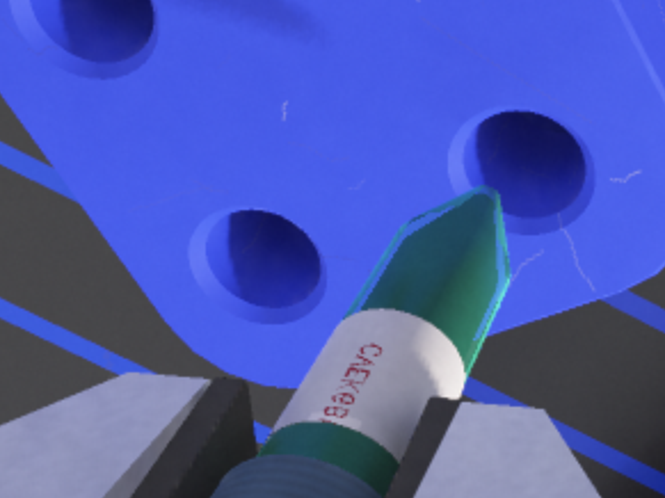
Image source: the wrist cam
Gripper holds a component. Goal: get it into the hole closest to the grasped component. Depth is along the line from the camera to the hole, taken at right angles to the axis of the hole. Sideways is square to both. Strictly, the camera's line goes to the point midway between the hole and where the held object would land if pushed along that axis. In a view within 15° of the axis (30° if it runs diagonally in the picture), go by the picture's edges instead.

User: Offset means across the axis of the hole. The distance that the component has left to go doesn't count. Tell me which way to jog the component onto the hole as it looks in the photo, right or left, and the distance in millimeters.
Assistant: Right, 1.7 millimeters
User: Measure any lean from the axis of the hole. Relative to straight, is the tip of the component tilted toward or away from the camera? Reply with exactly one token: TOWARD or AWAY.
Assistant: TOWARD
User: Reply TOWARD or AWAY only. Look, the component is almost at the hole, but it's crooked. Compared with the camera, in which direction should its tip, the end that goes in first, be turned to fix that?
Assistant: AWAY
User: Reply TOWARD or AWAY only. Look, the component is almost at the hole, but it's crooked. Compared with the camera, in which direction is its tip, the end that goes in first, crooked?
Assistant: TOWARD
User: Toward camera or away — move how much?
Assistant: 3.0 mm away from the camera.
